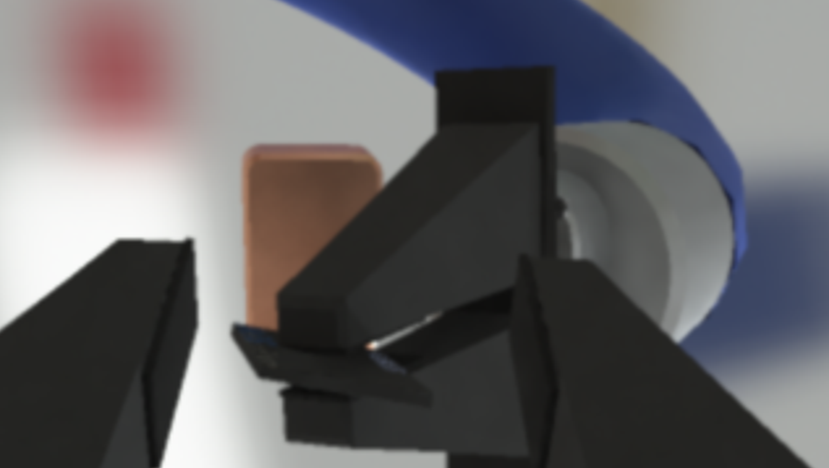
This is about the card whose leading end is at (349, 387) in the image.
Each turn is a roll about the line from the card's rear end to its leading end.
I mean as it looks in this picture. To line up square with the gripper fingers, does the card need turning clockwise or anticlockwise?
Anticlockwise
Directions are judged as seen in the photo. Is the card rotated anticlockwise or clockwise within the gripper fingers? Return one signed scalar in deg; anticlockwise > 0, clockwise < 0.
-15.6
